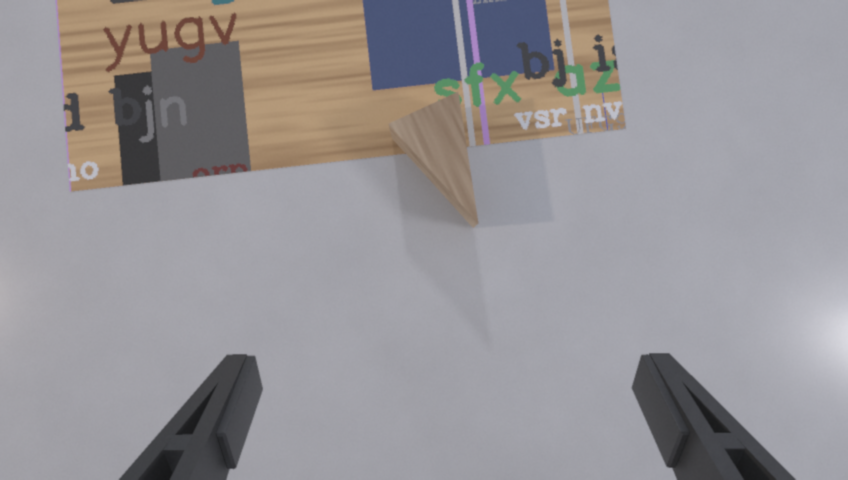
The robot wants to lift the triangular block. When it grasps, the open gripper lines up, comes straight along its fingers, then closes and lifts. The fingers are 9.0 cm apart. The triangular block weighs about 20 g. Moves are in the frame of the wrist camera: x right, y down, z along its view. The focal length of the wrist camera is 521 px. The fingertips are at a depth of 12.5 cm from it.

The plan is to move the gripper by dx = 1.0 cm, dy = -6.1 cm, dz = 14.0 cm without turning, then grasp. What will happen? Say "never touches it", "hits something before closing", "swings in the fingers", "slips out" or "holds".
holds
